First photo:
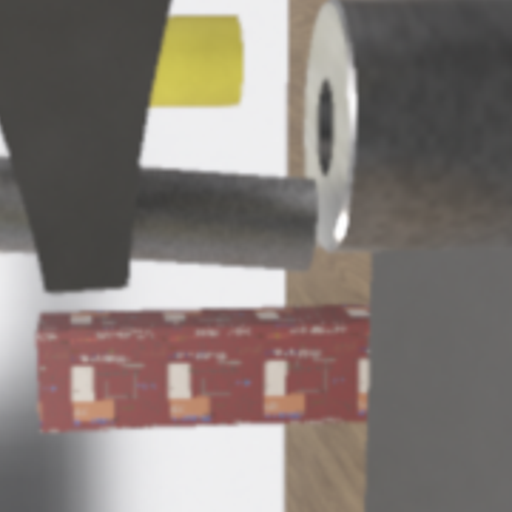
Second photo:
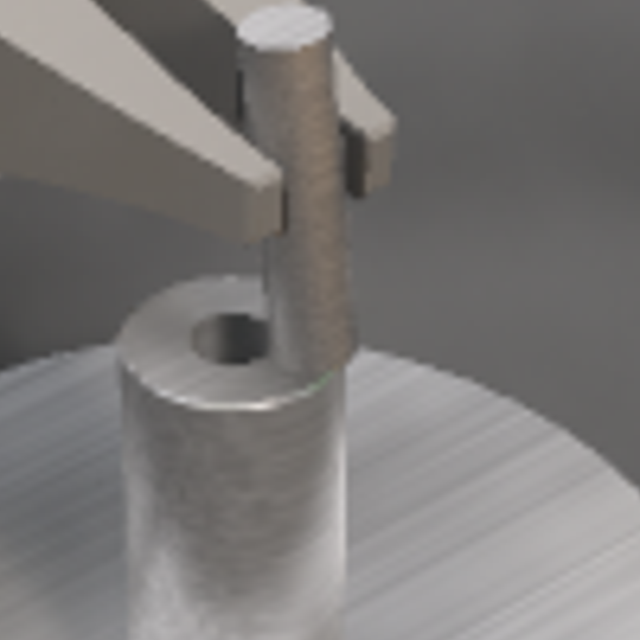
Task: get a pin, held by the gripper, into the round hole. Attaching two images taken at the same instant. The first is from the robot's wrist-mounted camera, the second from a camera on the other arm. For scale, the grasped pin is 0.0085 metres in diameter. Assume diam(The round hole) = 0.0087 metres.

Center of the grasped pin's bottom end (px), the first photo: (309, 225)
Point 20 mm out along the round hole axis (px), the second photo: (229, 169)
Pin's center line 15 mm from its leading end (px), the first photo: (145, 214)
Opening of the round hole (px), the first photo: (325, 127)
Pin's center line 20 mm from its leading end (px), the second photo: (297, 173)
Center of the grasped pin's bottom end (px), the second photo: (313, 348)

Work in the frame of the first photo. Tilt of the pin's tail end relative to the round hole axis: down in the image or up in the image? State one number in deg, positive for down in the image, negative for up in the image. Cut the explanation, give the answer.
-5
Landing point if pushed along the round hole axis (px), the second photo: (313, 360)
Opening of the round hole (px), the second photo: (231, 338)
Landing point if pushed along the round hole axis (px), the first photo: (325, 225)

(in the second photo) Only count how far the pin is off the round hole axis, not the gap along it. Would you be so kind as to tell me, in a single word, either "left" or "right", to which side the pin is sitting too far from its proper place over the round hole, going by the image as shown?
right

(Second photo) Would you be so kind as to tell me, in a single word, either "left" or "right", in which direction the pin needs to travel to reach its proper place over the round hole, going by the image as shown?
left
